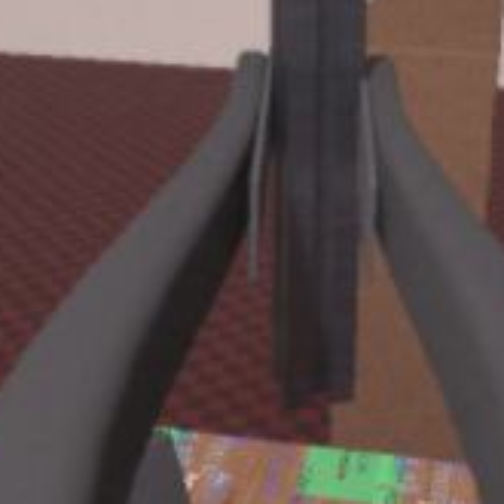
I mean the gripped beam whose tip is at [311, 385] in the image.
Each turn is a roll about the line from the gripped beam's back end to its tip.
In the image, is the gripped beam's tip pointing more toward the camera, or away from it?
Away
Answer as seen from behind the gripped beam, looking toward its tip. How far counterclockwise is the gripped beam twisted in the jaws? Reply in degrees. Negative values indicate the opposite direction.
15
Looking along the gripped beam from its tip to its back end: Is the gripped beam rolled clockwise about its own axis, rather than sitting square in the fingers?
Yes
